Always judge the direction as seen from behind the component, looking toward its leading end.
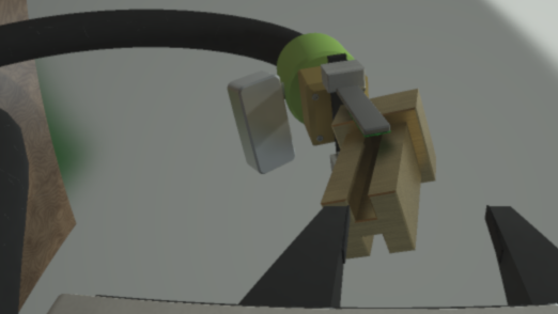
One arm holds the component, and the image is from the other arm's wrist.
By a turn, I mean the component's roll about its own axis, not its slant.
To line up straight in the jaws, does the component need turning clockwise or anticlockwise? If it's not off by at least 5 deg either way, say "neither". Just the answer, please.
Anticlockwise

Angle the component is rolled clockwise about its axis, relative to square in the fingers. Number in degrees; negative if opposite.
15
